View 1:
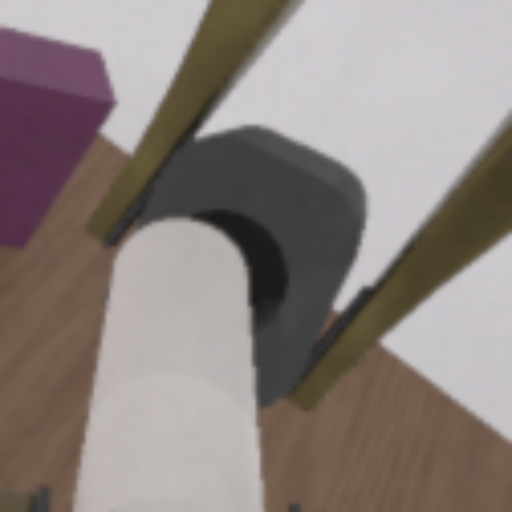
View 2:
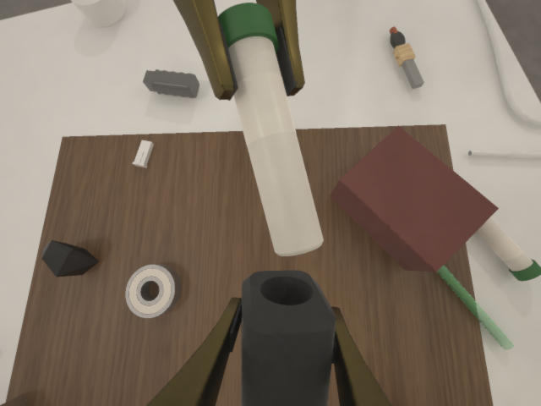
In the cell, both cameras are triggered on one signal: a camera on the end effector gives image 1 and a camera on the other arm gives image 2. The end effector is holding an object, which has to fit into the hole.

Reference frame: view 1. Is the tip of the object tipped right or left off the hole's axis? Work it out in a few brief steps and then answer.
Tip at [179, 276]
30 mm back along its center line: [171, 436]
If it were straight, that would be at [118, 330]
The difference has a component of 49.6 px right
At about 11.62 px/mm, that's 49.6 / 11.62 = 4.3 mm
Its rear end leans asin(4.3 / 30) = 8° that way, so its tip points left
Answer: Left

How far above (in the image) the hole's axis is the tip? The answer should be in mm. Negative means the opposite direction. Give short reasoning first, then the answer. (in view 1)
Tip at [179, 276], hole at [220, 276]
Gap along the axis ≈ 13.2 mm
Pushed straight in, it lands at [199, 259]
Its miss has a component of 16.3 px up in the image
Scale that way ≈ 8.4 px/mm
Offset = 16.3 / 8.4 = 1.9 mm
Answer: 1.9

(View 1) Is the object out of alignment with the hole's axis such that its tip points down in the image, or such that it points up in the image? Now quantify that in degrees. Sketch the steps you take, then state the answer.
Tip at [179, 276]
30 mm back along its center line: [171, 436]
If it were straight, that would be at [118, 330]
The difference has a component of 108.3 px down in the image
At about 11.83 px/mm, that's 108.3 / 11.83 = 9.2 mm
Its rear end leans asin(9.2 / 30) = 18° that way, so its tip points up in the image
Answer: Up, 18°

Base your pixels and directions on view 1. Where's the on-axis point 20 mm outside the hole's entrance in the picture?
[192, 306]

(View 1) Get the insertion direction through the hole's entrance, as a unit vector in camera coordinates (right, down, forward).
[0.22, 0.03, 0.97]

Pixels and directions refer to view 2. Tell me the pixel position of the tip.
[299, 248]

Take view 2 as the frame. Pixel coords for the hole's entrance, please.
[286, 289]

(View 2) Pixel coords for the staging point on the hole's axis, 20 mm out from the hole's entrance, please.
[289, 225]

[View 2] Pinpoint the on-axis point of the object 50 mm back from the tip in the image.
[255, 79]

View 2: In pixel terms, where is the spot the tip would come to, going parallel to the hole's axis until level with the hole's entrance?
[297, 290]
